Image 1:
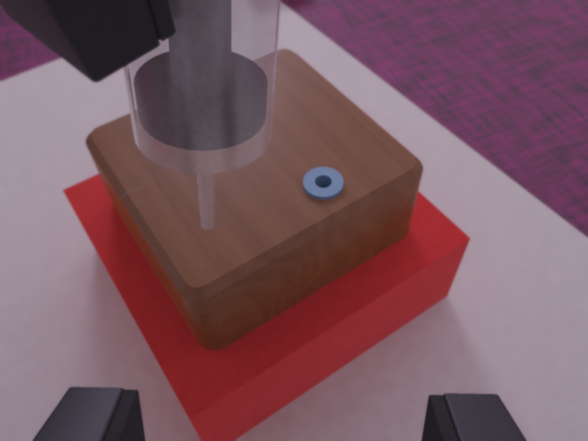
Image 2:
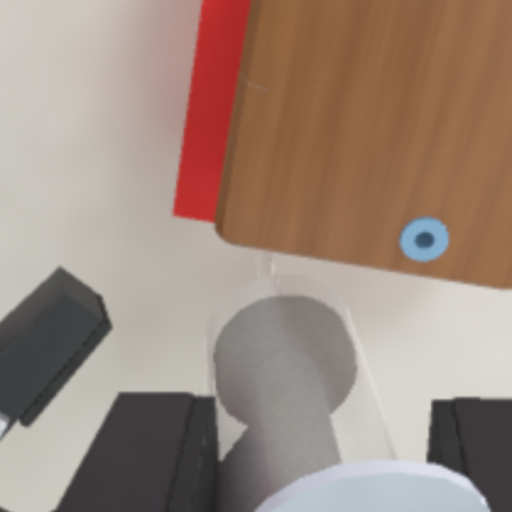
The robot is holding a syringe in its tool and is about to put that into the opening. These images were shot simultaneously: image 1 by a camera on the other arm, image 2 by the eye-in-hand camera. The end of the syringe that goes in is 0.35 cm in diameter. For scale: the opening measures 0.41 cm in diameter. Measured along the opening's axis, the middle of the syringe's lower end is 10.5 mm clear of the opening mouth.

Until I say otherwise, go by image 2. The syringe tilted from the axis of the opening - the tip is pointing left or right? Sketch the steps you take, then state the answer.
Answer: Tip at (263, 256)
50 mm back along its center line: (304, 463)
If it were straight, that would be at (241, 469)
The difference has a component of 62.5 px right
At about 7.75 px/mm, that's 62.5 / 7.75 = 8.1 mm
Its rear end leans asin(8.1 / 50) = 9° that way, so its tip points left
Answer: Left

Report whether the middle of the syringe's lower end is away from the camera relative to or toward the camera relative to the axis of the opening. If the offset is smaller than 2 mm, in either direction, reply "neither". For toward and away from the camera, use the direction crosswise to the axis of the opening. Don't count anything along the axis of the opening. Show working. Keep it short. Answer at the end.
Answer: Image 2: tip at (263, 256), opening at (424, 240)
Image 1: tip at (207, 224), opening at (323, 181)
Let g be the gap along the axis, d the offset away from image 2's camera, and s the offset to the right in image 2
s ≈ -31.6 mm
In image 2 it looks -4.1 mm out along the axis: 0.54 g + 0.83 d + 0.16 s = -4.1
In image 1 it looks -9.4 mm out along the axis: 0.67 g - 0.44 d + 0.6 s = -9.4
Solving: g = 10.5 mm, d = -5.7 mm
Answer: Toward

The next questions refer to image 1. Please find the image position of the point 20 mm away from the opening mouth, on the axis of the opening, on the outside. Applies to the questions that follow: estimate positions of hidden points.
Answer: (324, 118)

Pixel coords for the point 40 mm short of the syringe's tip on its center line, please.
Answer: (200, 42)

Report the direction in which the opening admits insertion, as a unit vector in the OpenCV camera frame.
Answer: [0.03, 0.60, 0.80]

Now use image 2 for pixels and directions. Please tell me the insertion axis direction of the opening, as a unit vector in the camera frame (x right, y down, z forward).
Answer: [-0.03, -0.44, 0.90]

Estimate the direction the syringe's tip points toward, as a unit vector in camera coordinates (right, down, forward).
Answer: [-0.19, -0.43, 0.88]

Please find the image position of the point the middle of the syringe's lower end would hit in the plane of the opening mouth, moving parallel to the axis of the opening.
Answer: (266, 228)

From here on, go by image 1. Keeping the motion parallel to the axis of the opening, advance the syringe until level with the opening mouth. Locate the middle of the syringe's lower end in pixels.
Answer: (215, 253)

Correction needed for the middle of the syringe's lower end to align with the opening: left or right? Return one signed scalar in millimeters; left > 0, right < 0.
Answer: -26.4

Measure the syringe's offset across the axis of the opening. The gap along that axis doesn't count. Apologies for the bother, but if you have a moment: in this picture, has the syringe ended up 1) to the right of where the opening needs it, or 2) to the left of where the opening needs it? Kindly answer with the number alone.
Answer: 2
